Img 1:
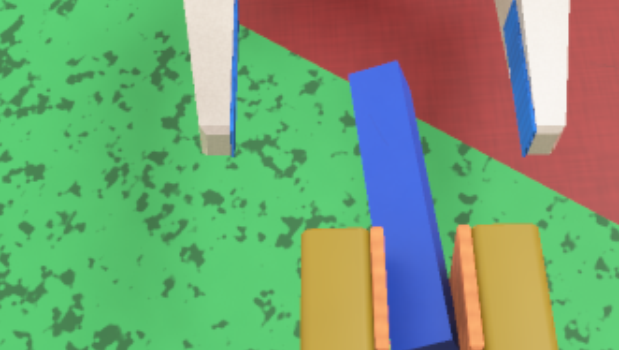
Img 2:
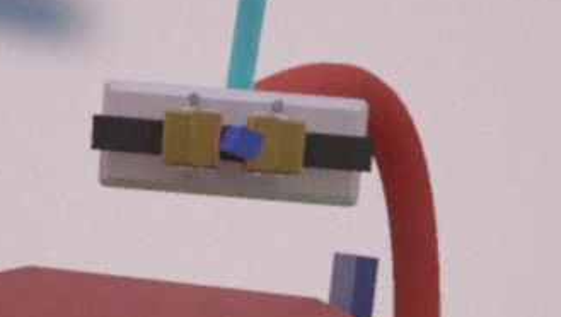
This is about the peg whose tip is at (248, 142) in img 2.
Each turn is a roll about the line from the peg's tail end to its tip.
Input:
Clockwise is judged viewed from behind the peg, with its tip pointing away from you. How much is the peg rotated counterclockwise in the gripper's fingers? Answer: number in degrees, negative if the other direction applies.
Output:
17
